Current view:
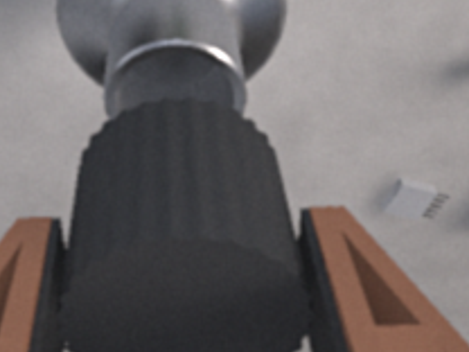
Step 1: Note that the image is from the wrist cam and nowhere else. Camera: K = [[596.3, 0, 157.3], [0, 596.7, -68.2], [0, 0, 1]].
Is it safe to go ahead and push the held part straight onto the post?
Yes. It's lined up and straight, so push it straight on.
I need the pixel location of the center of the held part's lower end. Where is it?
[178, 175]
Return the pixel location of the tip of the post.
[175, 101]
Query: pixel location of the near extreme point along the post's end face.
[172, 44]
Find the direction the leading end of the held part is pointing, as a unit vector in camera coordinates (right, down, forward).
[0.00, -0.43, 0.90]
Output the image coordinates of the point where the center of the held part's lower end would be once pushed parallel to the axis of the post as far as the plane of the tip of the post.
[175, 100]
